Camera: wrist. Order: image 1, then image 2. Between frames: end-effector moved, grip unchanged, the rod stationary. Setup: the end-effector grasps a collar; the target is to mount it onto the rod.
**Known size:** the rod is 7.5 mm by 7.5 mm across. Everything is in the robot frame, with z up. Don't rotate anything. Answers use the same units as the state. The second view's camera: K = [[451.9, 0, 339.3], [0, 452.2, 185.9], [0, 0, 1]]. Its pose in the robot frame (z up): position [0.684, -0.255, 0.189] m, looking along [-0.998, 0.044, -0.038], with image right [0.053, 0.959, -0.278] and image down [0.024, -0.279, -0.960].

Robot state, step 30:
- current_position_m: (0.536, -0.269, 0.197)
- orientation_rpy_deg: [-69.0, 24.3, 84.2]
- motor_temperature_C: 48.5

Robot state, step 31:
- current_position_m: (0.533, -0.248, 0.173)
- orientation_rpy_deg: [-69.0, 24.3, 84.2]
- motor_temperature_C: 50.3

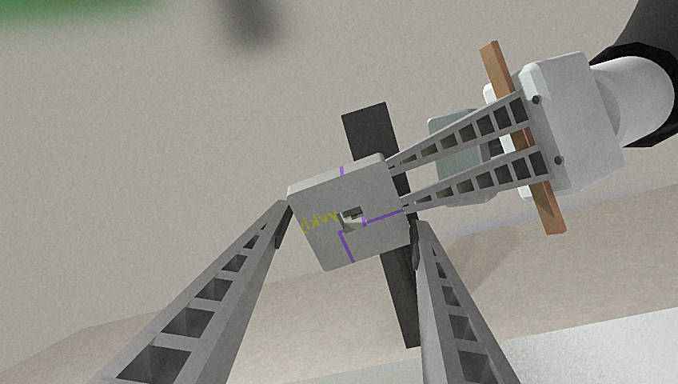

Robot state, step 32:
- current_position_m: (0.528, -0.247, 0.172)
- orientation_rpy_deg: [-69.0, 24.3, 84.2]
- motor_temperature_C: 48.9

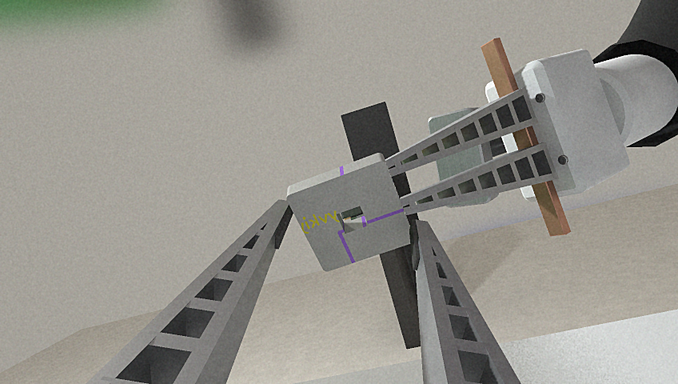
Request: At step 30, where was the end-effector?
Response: (0.536, -0.269, 0.197)
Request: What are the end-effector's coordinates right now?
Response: (0.528, -0.247, 0.172)
